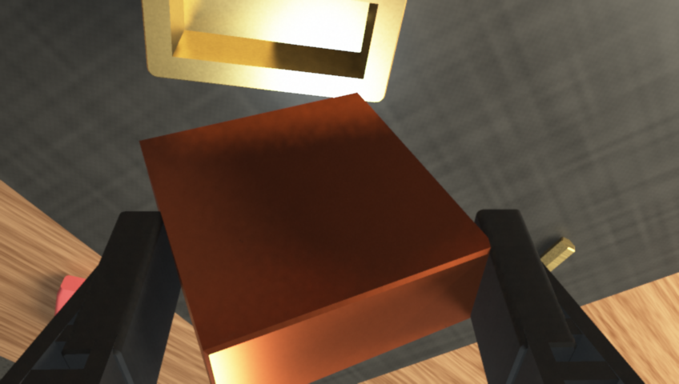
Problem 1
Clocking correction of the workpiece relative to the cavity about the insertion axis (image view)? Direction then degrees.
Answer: CW 7 deg

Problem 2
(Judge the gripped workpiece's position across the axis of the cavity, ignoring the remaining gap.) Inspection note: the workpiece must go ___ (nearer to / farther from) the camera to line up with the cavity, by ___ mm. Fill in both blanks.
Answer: Nearer to, 16.5 mm

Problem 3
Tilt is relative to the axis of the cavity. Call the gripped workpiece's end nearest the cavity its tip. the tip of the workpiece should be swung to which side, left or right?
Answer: right
